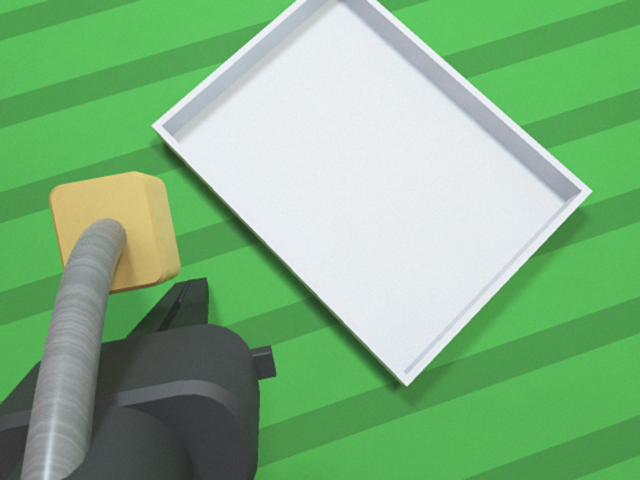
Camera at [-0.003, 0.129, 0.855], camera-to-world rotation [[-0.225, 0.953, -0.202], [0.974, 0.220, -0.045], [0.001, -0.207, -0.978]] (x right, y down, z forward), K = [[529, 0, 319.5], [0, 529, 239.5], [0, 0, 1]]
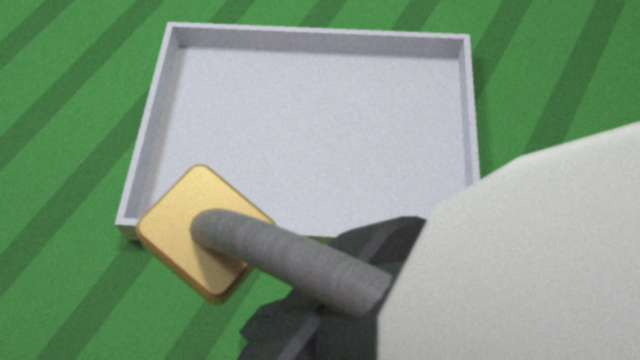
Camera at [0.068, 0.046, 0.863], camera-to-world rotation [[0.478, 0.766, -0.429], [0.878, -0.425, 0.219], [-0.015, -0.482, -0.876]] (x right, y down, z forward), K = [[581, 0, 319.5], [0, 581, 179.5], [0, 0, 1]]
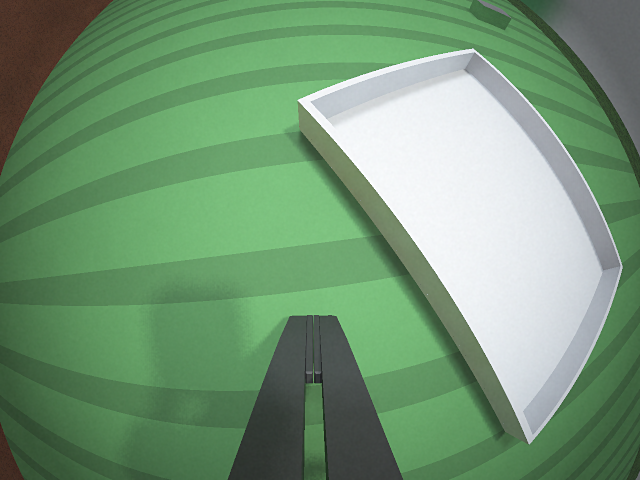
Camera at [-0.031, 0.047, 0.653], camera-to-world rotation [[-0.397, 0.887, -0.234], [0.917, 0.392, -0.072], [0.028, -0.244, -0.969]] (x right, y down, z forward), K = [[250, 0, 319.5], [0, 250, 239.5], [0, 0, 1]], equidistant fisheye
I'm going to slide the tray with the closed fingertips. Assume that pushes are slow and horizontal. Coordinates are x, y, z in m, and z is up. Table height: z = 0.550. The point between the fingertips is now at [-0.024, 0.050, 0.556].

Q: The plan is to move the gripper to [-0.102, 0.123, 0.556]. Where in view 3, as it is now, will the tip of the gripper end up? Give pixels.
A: [504, 220]

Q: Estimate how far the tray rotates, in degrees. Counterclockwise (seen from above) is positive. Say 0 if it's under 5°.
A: 0

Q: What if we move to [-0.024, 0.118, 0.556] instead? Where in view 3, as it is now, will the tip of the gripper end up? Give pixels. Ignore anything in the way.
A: [457, 371]

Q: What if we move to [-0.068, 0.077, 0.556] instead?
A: [412, 245]

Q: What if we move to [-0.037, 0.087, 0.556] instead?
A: [411, 323]
